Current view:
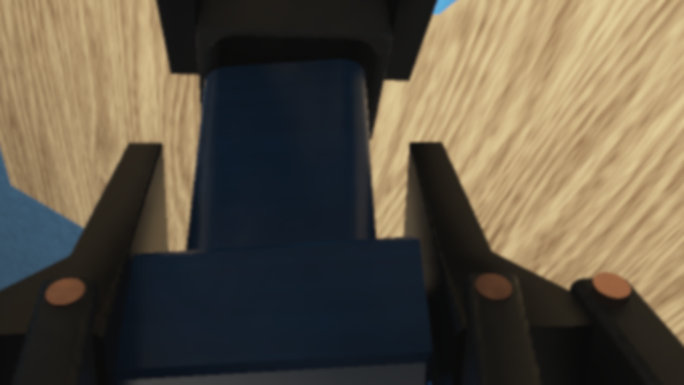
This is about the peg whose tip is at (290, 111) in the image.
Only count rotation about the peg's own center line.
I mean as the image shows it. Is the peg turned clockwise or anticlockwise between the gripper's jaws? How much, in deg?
Anticlockwise, 7 deg
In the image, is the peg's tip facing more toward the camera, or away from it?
Away
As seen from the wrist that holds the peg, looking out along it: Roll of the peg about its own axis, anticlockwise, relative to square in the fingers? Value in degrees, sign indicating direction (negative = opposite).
7
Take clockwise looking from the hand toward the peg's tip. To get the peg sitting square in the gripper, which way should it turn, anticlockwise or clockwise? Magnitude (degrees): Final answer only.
Clockwise, 7 deg
